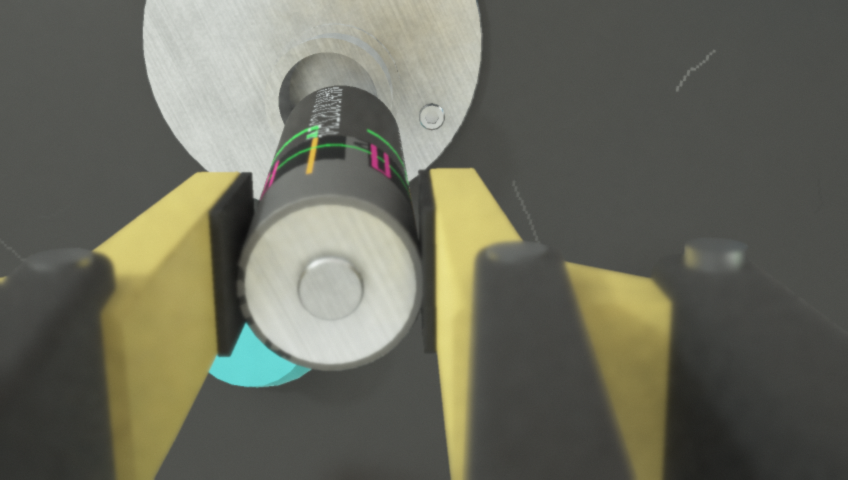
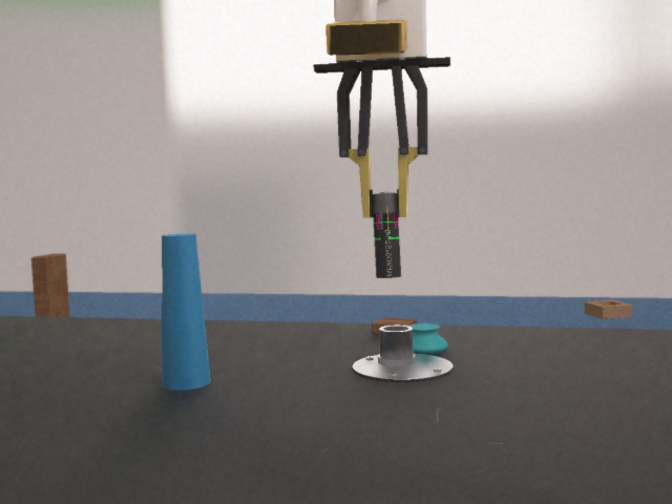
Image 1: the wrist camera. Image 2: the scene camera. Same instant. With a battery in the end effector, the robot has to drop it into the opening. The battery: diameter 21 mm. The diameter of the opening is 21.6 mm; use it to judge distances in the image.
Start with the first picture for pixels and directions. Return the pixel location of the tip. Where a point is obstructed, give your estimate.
(341, 144)

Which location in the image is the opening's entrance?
(328, 102)

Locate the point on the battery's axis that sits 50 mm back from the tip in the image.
(335, 231)

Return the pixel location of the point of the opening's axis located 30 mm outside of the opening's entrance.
(317, 120)

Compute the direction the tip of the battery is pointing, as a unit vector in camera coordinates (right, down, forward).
[-0.06, -0.32, 0.95]

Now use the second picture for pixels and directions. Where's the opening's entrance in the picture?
(395, 328)

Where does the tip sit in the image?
(388, 277)

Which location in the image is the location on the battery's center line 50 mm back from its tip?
(385, 217)

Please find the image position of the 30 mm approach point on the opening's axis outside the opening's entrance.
(395, 293)

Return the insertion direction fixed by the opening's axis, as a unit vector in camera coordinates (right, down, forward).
[0.03, 0.99, 0.10]

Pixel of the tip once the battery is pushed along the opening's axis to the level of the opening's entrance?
(389, 327)

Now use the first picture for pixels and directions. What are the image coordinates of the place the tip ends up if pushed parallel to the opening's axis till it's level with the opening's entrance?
(352, 114)

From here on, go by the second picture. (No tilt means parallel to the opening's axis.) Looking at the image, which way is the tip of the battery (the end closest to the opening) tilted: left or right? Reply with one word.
right

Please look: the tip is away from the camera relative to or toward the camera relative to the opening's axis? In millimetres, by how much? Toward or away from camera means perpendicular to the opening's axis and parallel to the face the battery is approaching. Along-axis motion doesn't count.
Away, 3 mm

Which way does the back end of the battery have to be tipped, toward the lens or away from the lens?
Toward the lens

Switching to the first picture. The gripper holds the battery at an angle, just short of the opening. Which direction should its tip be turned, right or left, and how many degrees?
Right, 2.1 degrees

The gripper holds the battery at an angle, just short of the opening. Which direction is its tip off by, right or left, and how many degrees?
Left, 2.1 degrees
